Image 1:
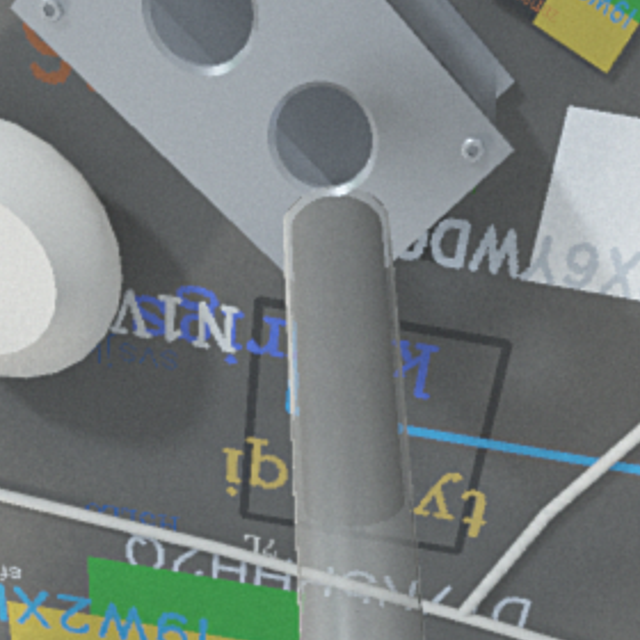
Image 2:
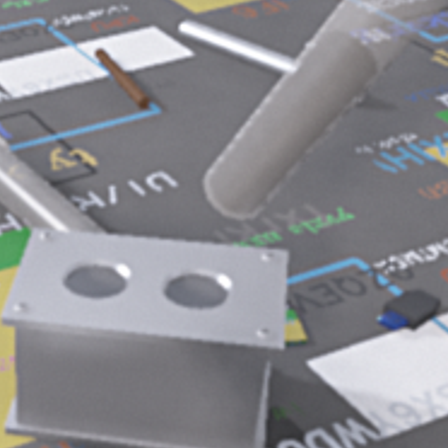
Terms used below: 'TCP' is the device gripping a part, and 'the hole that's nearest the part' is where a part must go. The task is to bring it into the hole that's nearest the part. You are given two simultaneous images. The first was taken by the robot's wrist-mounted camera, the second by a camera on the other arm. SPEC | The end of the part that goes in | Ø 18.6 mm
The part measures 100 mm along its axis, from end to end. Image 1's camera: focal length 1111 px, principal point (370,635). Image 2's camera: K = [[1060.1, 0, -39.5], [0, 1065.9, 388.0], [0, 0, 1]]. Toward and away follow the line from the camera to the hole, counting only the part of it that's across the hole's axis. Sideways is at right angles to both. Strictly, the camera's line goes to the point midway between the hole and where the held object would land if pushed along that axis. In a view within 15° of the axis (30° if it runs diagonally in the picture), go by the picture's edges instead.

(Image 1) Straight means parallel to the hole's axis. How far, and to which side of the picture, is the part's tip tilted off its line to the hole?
17.6° to the left
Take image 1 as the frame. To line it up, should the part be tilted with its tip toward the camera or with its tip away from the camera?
Tilt it 23.4° with its tip away from the camera.
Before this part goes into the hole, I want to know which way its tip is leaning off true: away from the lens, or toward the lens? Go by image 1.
Toward the lens
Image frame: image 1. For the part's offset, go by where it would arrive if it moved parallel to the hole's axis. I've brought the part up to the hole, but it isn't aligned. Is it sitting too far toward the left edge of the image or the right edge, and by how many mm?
The right edge, 7 mm
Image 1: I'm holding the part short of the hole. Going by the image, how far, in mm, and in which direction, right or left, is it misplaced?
7 mm, right
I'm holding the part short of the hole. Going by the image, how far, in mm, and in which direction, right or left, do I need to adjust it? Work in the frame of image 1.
7 mm, left
